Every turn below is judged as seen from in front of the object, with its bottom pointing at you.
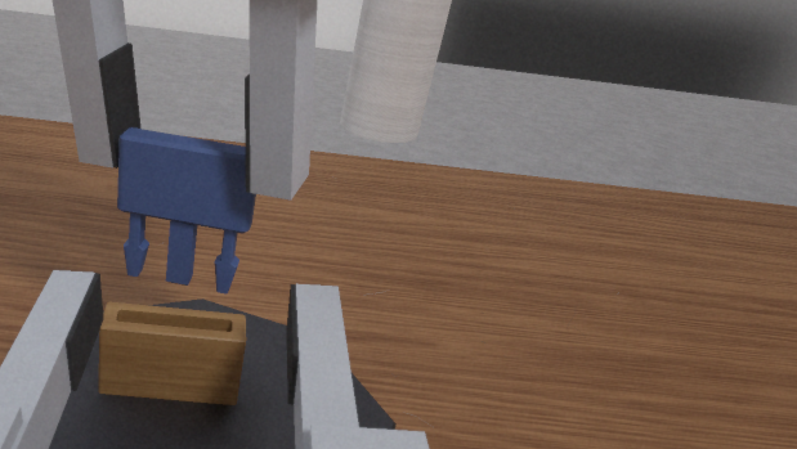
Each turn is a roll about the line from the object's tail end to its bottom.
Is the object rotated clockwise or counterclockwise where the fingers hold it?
clockwise
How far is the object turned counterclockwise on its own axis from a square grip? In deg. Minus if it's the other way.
-13
